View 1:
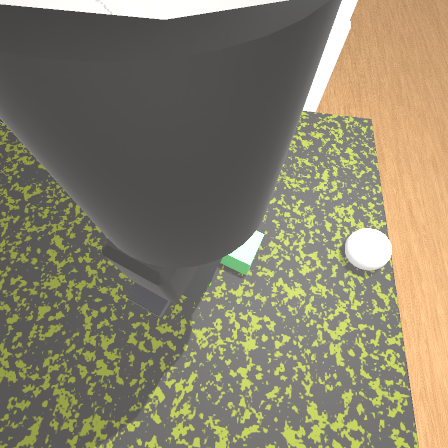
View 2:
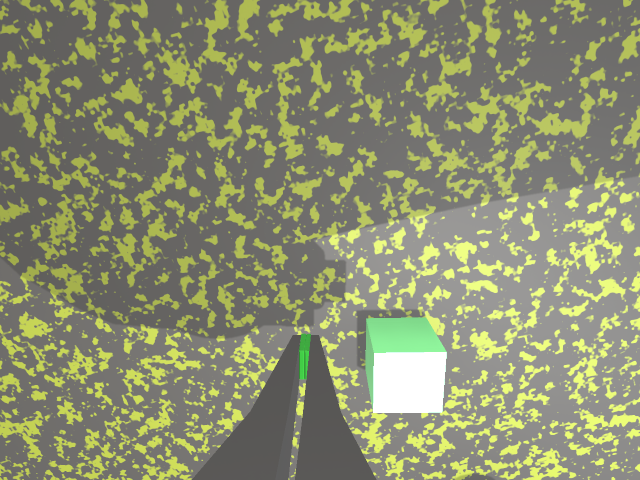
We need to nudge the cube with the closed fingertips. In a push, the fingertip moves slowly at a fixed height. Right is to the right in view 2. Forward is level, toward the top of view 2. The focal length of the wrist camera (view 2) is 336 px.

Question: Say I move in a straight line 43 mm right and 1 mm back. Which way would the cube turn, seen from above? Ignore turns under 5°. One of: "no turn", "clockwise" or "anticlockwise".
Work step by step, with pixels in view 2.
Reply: The push goes from (306, 346) to (391, 349).
In view 2, it goes mostly right.
The center of mass is at (401, 362). Projected to the push's height, it's at (405, 373).
The push's line passes above the center of mass.
Pushing right, above the center of mass, turns it clockwise.
Answer: clockwise
